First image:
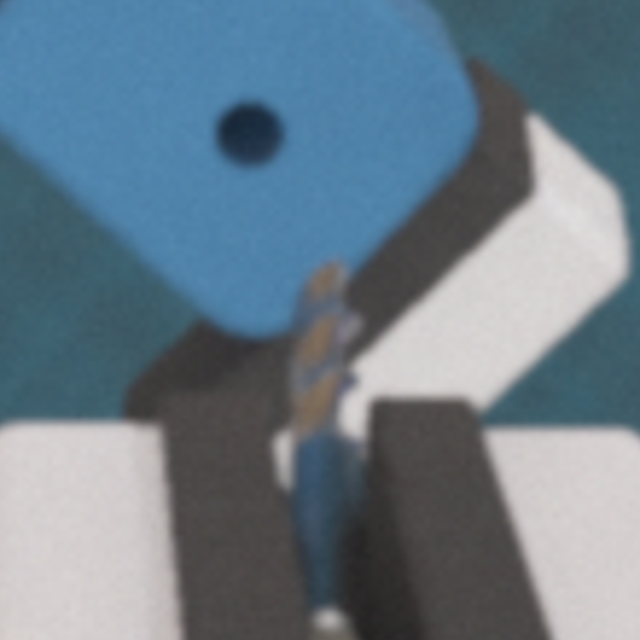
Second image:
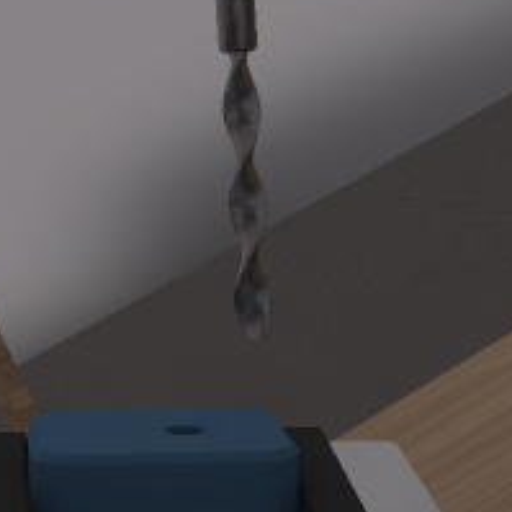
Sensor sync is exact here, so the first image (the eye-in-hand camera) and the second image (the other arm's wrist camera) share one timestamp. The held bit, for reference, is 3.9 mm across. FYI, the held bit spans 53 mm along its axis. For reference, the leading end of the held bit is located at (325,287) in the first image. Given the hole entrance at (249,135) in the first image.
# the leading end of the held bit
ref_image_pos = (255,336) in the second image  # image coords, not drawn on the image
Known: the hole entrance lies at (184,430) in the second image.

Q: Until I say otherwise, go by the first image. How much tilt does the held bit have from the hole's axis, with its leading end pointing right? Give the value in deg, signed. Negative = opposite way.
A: +4
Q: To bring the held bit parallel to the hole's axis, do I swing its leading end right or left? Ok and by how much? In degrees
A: left, 4°
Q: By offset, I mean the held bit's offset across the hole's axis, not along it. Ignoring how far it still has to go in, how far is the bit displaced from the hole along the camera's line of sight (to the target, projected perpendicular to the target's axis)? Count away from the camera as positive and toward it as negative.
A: +7.0 mm
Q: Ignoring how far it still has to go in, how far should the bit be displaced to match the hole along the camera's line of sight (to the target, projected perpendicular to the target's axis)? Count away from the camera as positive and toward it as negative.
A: -7.0 mm
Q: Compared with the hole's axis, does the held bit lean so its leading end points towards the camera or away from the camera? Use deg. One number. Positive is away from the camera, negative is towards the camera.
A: +1
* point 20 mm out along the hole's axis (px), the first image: (271,235)
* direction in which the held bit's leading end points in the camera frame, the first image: [0.08, -0.19, 0.98]
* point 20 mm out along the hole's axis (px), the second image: (182,238)
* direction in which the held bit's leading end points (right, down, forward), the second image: [0.08, 0.99, 0.13]
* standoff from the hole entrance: 10.1 mm
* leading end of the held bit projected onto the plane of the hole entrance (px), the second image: (255,433)
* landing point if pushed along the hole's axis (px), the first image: (312,235)
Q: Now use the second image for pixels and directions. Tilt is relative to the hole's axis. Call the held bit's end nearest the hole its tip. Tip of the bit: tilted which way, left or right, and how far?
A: 3° to the right
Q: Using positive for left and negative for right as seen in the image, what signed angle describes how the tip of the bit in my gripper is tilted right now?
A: -3°
